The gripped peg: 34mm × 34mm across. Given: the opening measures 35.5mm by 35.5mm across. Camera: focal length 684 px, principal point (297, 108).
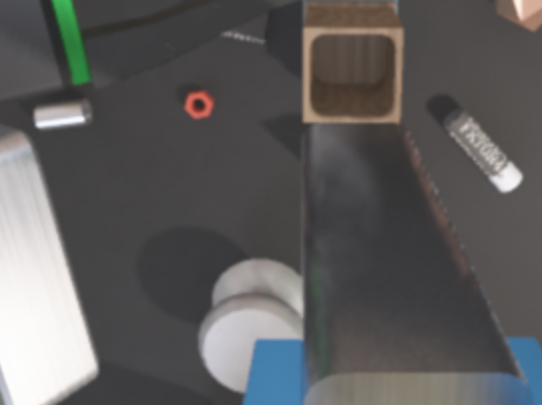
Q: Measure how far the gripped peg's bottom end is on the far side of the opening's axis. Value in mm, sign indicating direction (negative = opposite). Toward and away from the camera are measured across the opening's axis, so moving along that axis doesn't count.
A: 13.2

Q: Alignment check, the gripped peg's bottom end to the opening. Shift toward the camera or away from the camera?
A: Toward

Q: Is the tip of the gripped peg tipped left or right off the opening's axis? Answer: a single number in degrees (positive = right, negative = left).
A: -3

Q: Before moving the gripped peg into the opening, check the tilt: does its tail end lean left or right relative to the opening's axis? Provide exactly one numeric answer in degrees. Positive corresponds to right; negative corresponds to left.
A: 3

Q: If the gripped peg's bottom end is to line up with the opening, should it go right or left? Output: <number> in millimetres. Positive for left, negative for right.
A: -1.2
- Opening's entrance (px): (352, 76)
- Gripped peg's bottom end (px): (355, 173)
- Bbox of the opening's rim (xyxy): [309, 33, 396, 118]
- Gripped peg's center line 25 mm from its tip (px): (362, 207)
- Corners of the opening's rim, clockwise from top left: (309, 33), (396, 34), (393, 118), (309, 116)
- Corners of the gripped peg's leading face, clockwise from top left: (301, 122), (411, 122), (407, 221), (302, 222)
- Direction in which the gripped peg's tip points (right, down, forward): [0.00, -0.29, 0.96]
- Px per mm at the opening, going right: 2.4

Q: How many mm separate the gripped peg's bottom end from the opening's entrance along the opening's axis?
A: Unclear when looking along the axis: roughly 63 to 93 mm. A look from the side would settle it.
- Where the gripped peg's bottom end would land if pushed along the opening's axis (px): (351, 107)
